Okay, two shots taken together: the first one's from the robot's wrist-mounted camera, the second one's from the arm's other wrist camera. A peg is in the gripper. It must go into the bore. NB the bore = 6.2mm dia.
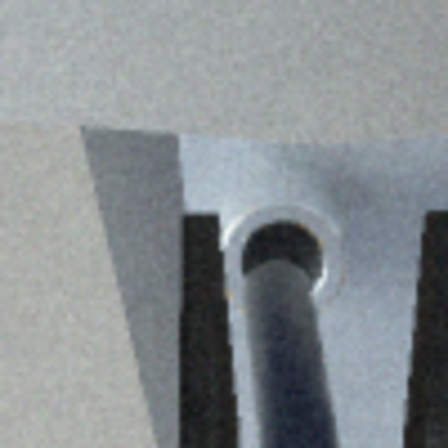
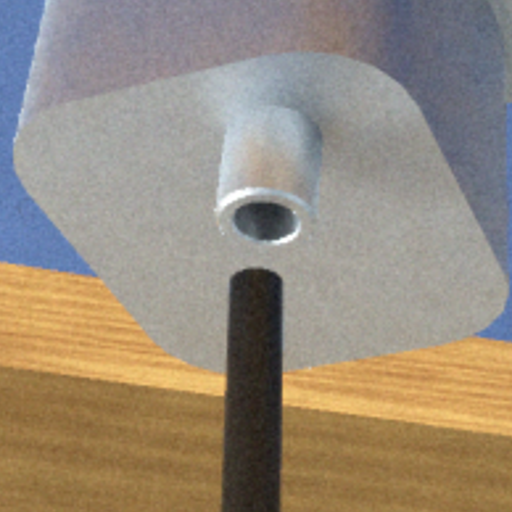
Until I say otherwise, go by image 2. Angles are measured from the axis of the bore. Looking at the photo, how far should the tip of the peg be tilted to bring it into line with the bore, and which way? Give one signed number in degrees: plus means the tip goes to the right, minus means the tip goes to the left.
3.5°
